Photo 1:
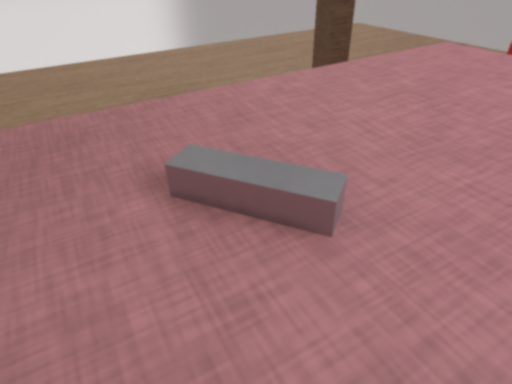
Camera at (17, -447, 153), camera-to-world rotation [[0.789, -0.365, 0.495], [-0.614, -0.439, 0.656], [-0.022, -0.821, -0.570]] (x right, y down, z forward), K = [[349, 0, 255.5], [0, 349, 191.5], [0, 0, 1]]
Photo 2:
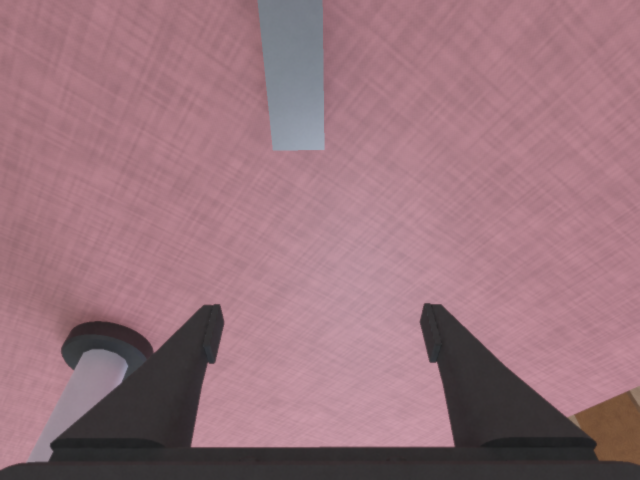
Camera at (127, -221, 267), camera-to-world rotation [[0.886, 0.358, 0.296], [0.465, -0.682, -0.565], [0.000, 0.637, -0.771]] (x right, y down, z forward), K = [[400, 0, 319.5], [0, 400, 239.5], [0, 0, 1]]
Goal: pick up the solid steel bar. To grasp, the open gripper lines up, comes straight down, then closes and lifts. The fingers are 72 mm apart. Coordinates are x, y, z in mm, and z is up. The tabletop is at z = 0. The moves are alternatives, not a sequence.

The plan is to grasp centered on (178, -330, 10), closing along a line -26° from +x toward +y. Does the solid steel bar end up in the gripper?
No

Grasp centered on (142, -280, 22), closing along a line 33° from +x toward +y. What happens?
It's held firmly, and lifts cleanly.

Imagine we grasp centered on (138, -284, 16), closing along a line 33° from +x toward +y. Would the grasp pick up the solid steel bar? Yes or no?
Yes
